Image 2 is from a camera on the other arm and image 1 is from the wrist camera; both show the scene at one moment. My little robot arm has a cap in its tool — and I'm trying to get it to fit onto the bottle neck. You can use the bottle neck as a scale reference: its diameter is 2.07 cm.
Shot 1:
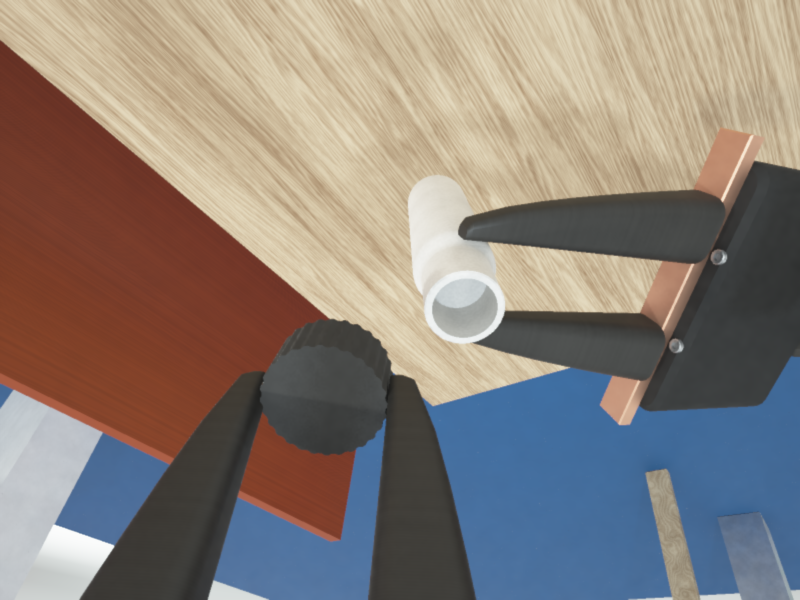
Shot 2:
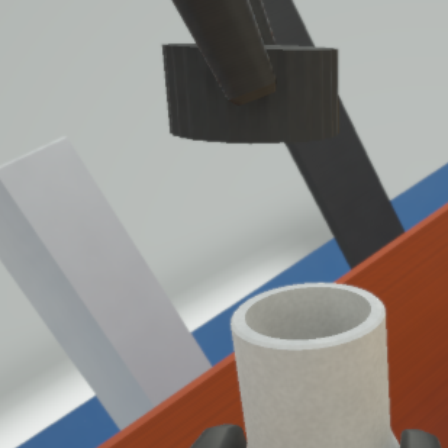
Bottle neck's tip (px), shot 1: x=464, y=308
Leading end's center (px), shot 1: x=335, y=371
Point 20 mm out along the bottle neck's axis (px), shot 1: x=475, y=348
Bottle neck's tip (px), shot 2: x=308, y=311
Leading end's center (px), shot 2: x=256, y=132
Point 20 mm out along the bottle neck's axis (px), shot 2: x=295, y=164
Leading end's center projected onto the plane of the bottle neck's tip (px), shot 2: x=268, y=237
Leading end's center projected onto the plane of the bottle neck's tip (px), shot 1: x=342, y=333
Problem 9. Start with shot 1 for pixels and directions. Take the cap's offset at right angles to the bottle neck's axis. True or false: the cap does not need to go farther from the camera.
True
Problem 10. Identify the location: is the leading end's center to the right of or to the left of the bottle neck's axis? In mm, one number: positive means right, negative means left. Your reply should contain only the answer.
-31.6
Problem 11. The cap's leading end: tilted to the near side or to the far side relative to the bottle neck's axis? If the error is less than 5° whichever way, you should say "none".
none
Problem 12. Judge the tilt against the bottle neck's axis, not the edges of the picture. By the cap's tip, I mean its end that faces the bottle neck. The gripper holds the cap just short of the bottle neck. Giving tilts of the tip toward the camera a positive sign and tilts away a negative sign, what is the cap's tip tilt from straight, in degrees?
-3°
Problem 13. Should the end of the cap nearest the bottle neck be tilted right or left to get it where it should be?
left
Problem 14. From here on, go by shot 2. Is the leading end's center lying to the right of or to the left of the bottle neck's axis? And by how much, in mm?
4.8 mm left
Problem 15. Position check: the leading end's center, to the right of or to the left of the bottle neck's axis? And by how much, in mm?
4.8 mm left
